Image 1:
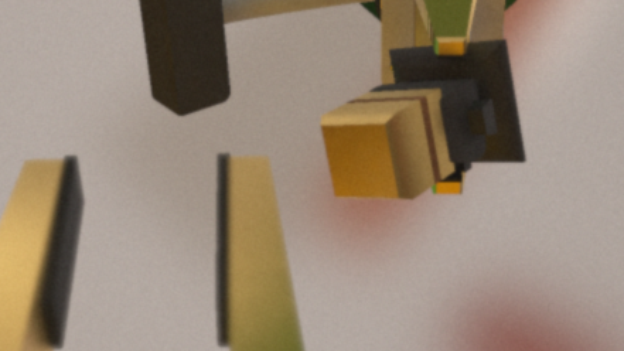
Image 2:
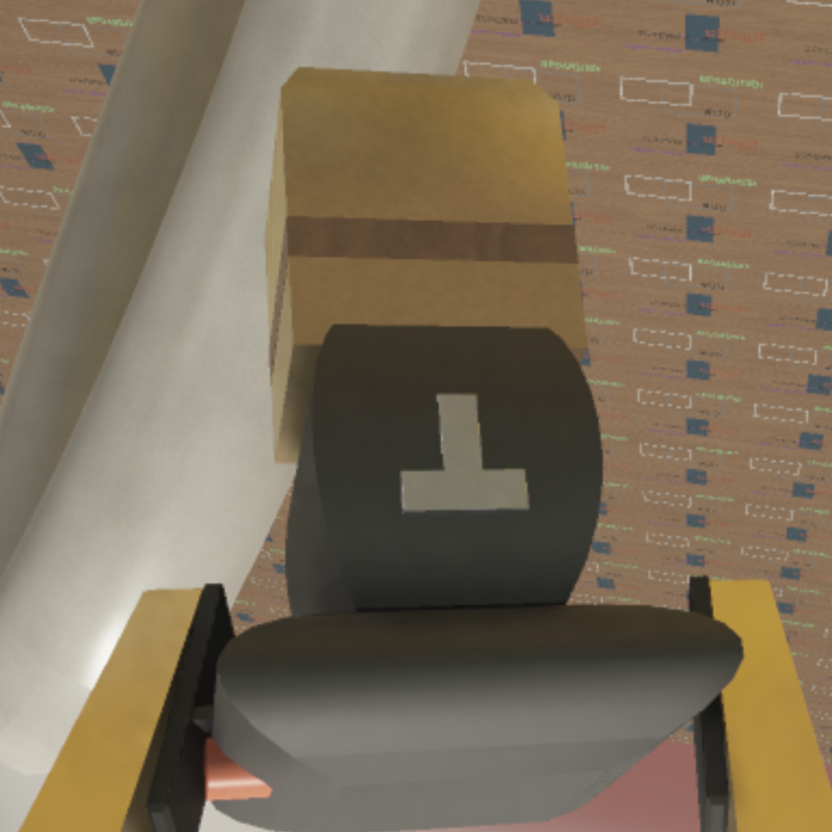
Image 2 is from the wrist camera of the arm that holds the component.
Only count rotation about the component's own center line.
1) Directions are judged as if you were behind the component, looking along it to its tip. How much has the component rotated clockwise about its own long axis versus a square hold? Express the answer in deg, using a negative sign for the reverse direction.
15

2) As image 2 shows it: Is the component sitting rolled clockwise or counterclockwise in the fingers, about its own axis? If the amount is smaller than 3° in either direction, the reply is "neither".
Clockwise

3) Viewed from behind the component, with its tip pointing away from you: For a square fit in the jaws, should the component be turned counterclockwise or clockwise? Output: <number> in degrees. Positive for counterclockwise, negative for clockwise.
15
